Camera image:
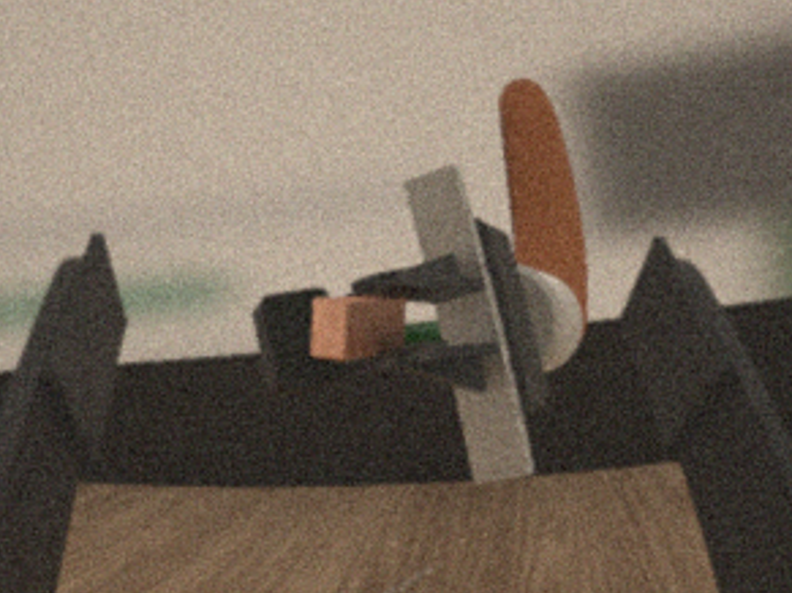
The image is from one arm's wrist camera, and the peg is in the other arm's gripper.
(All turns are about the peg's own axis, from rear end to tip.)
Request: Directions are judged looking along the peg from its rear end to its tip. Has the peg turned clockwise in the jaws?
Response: no
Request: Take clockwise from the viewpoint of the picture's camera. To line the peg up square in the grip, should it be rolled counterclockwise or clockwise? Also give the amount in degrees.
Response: 20.0° counterclockwise
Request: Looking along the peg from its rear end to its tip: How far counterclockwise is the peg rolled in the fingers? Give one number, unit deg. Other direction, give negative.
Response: 20.0
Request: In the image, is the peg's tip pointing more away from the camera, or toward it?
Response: toward
